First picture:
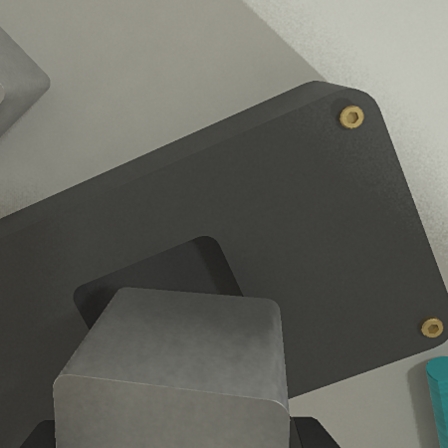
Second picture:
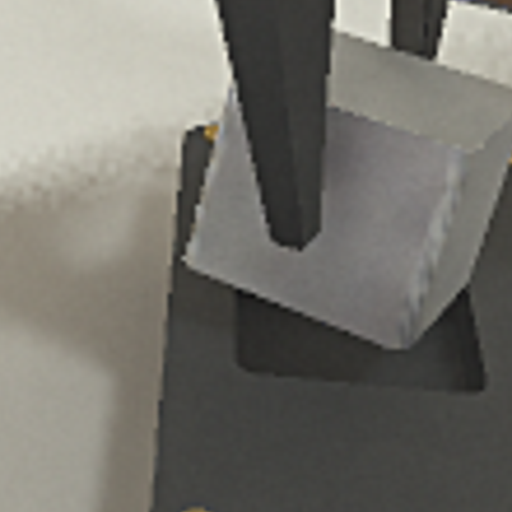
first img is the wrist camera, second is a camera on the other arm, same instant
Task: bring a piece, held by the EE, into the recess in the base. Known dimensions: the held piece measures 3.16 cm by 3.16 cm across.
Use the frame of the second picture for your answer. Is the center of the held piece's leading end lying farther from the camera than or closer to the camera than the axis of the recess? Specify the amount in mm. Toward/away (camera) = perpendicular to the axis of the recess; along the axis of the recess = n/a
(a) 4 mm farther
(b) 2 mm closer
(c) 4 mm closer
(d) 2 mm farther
c
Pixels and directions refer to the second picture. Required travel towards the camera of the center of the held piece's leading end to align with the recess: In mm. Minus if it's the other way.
-4
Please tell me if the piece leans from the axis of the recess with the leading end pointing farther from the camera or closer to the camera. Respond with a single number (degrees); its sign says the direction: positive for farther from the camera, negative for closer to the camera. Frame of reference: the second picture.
-7
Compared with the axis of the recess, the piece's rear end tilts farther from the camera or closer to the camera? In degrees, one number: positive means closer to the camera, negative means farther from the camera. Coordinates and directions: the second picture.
-7
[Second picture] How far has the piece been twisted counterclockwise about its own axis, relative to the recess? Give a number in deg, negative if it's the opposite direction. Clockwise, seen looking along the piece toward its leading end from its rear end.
-24
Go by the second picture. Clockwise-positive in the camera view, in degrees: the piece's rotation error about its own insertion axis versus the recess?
24°
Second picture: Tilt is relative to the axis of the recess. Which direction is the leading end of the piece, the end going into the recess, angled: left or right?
left
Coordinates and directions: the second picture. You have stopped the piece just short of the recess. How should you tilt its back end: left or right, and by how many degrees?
Left, 7°
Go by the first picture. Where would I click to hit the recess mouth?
(172, 327)
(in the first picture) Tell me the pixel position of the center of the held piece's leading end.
(194, 369)
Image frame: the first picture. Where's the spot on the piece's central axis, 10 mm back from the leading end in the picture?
(186, 404)
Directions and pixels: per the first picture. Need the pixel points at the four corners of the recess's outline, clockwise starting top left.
(67, 290), (212, 230), (275, 363), (135, 414)
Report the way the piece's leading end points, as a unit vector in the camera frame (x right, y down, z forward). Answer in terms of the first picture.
[0.20, -0.14, 0.97]
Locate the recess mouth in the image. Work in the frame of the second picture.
(355, 315)
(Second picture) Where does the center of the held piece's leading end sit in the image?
(329, 270)
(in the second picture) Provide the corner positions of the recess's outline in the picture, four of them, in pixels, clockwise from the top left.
(237, 245), (463, 265), (490, 396), (234, 371)
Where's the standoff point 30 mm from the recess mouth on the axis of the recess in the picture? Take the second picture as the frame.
(388, 122)
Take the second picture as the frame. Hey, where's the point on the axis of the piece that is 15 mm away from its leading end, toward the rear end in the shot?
(360, 170)
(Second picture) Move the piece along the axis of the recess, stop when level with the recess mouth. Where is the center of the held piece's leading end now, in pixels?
(321, 324)
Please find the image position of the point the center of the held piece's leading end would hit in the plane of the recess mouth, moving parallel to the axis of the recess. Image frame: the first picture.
(194, 340)
